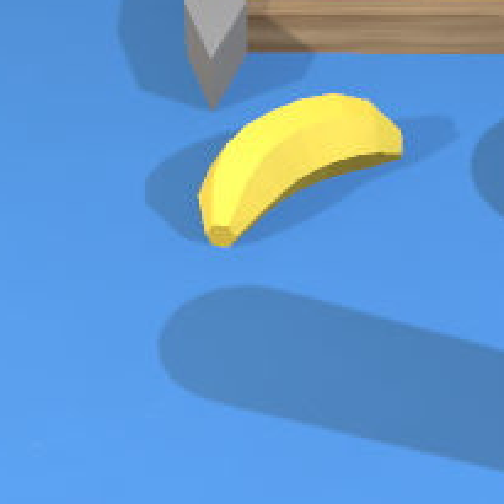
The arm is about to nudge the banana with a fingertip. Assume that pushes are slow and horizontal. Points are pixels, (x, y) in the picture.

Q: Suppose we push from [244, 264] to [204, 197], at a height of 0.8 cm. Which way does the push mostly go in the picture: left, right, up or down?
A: up

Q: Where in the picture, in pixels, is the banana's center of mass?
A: [292, 156]

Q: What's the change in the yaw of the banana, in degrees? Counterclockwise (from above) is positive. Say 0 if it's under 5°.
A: -28
